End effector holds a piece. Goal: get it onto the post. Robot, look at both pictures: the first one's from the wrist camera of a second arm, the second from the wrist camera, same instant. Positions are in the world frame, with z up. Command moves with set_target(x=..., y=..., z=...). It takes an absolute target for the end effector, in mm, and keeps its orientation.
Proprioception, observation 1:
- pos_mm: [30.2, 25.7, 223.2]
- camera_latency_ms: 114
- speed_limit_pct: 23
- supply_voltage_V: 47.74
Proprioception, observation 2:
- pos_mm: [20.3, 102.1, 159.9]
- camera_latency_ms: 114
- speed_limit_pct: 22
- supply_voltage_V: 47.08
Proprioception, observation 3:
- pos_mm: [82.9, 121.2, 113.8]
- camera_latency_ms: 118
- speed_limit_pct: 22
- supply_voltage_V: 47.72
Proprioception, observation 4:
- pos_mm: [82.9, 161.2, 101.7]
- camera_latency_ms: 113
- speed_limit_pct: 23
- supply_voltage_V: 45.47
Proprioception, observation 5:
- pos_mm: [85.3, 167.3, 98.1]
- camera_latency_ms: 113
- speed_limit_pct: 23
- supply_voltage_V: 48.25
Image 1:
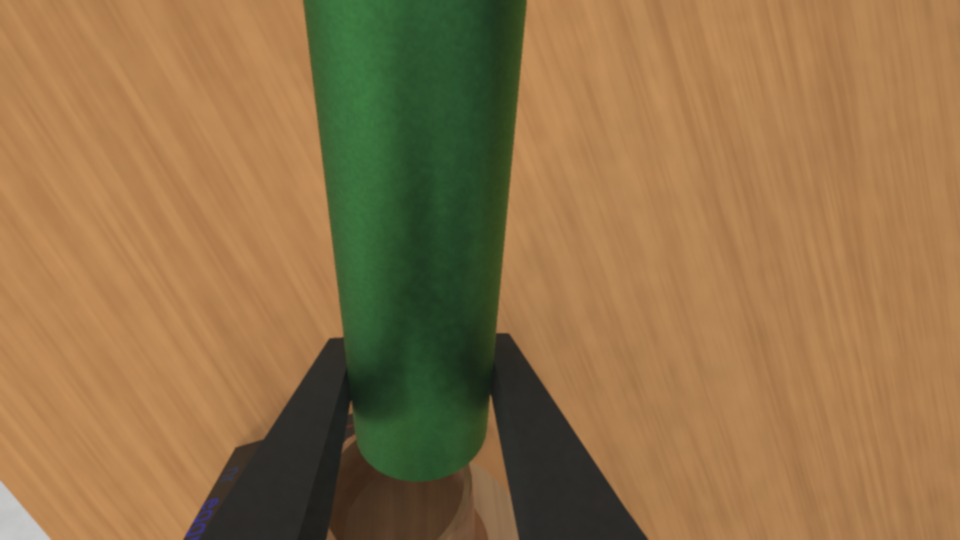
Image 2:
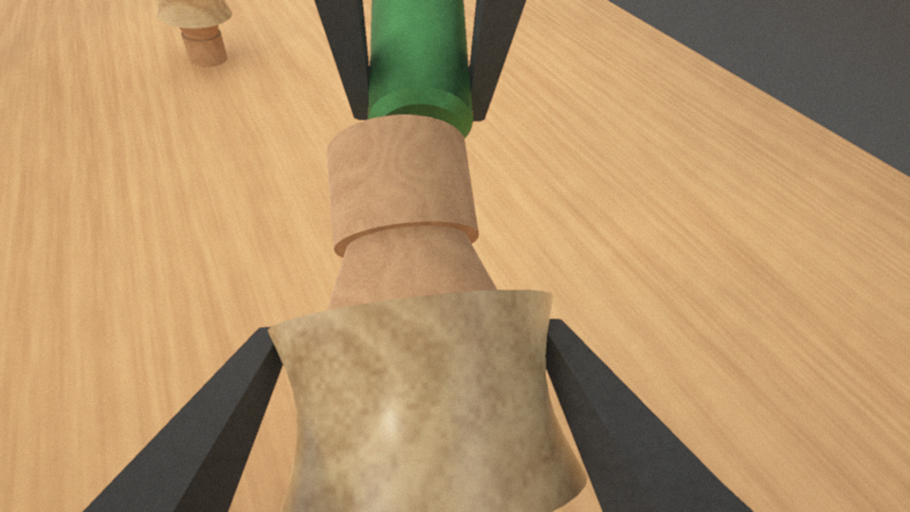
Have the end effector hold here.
set_target(x=85.3, y=167.3, z=98.1)
